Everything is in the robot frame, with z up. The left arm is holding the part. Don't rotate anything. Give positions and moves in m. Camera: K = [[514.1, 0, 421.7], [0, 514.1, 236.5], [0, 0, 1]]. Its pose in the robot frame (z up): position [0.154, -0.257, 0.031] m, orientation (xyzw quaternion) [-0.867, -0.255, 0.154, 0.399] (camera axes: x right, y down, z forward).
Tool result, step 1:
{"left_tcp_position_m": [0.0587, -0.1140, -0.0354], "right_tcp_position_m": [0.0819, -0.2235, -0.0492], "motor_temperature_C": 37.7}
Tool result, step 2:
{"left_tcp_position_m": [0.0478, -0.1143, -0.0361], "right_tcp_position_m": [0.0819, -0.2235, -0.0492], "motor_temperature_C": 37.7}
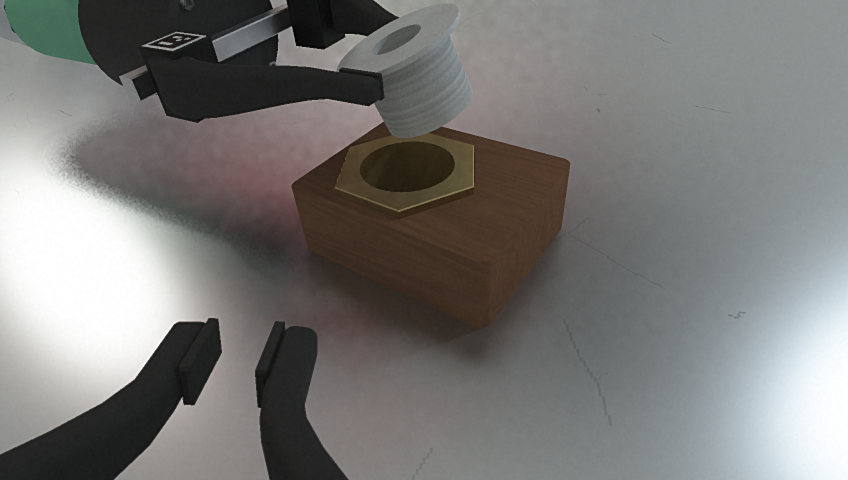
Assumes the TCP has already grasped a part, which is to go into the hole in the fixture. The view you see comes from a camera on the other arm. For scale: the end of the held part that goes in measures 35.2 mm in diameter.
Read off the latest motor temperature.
37.7 C
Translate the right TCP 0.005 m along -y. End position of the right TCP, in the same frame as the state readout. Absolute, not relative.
[0.0819, -0.2285, -0.0492]
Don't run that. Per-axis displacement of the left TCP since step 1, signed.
[-0.0109, -0.0003, -0.0007]
